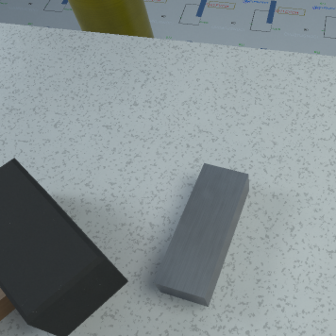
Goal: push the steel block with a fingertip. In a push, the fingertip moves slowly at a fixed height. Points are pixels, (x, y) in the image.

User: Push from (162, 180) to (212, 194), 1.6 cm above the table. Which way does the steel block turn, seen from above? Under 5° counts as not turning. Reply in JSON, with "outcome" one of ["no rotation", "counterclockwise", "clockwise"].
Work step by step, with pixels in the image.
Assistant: In the image, it goes mostly right.
The center of mass is at (206, 231).
The push's line passes above the center of mass.
Pushing right, above the center of mass, turns it clockwise.
Answer: {"outcome": "clockwise"}
